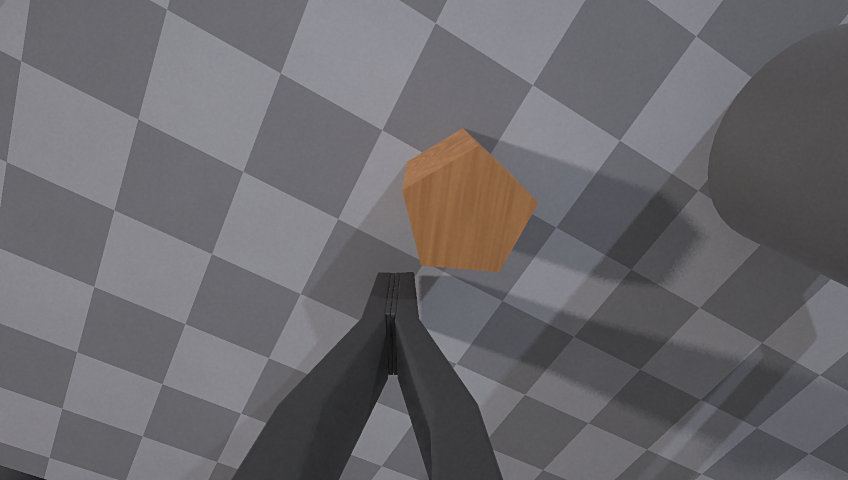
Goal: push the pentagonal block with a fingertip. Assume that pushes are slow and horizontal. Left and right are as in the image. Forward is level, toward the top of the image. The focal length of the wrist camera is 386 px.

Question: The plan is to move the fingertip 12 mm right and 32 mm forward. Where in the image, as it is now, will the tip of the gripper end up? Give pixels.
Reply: [428, 219]

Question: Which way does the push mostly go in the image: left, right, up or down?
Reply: up

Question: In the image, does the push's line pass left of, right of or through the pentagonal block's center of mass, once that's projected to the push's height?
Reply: Left of it

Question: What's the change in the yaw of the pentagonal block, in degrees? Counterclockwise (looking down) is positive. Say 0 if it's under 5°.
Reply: -6

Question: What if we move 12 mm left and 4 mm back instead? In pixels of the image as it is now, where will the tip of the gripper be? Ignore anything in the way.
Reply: [364, 309]
